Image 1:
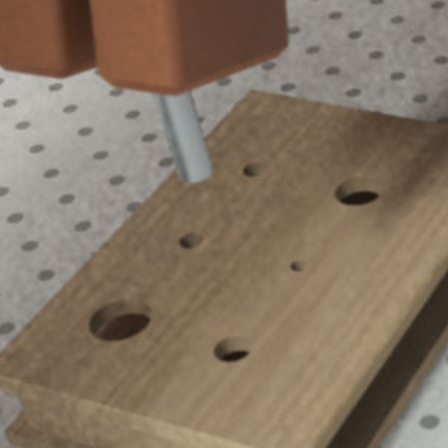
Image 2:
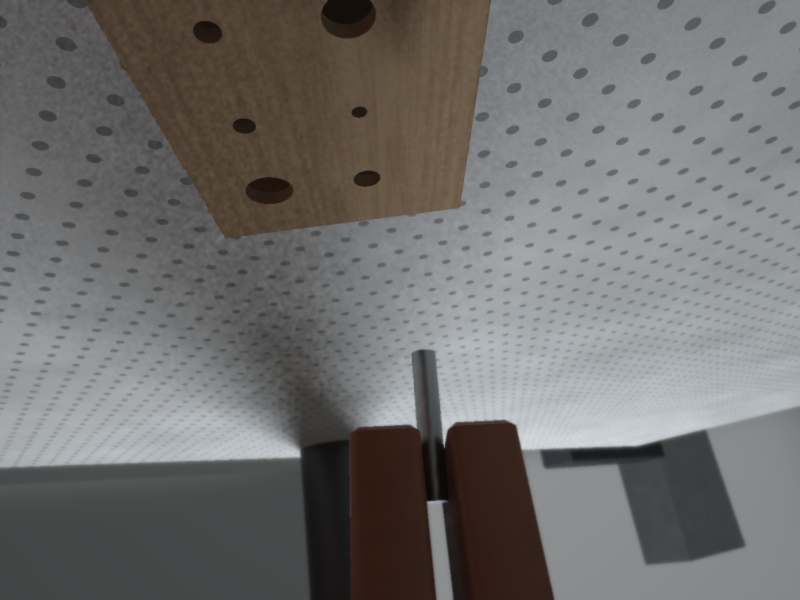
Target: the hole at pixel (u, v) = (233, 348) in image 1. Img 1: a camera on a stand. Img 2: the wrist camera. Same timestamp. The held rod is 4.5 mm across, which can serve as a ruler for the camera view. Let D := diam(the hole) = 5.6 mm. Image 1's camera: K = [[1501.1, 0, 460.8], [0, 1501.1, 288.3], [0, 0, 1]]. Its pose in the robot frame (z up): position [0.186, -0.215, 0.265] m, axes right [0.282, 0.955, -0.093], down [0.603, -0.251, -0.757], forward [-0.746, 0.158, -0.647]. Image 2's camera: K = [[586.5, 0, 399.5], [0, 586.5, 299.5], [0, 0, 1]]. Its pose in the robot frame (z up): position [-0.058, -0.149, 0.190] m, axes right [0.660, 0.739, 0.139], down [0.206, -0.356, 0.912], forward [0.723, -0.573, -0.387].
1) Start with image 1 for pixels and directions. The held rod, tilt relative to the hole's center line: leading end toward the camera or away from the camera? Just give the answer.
Toward
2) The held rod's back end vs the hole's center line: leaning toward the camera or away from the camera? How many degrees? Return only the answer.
Away, 4°
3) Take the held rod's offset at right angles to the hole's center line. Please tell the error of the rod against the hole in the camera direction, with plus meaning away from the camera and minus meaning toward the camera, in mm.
-8.0 mm
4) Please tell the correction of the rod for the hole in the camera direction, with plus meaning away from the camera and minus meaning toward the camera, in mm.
+8.0 mm
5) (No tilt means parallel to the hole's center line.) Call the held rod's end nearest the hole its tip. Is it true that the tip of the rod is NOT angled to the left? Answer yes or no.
yes
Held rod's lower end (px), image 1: (195, 173)
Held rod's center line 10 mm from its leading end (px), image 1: (175, 104)
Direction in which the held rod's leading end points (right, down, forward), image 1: [0.15, 0.79, 0.59]
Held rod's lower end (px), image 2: (423, 353)
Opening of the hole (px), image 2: (367, 178)
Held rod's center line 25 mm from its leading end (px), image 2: (434, 491)
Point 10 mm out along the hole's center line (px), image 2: (372, 220)
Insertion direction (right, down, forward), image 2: [-0.14, -0.91, 0.39]
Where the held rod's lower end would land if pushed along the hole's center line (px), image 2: (396, 189)
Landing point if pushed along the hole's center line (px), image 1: (249, 383)
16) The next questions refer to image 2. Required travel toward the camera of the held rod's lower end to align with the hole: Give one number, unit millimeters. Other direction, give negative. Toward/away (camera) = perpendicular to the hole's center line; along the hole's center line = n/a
5.7
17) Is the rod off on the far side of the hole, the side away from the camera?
Yes
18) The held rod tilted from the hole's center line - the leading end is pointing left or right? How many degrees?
Right, 4°
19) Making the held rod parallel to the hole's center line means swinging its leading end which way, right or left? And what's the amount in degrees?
Left, 4°
